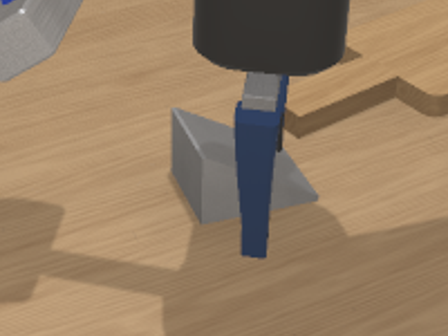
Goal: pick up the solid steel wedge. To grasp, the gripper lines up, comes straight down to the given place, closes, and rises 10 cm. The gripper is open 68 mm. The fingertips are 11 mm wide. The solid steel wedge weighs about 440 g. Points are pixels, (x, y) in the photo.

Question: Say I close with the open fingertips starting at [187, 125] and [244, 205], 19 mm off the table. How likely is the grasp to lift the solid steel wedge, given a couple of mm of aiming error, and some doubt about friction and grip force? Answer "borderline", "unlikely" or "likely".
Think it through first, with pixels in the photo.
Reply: Way in: clear.
The fingers overlap it by 16 mm from their tips.
Width at the pads: 44 mm
Once gripped, the pads press on it head-on.
Weight: about 440 g
Center of mass: [227, 166], 9 mm horizontally from the middle of where it's gripped
The pads can hold that.
Answer: likely
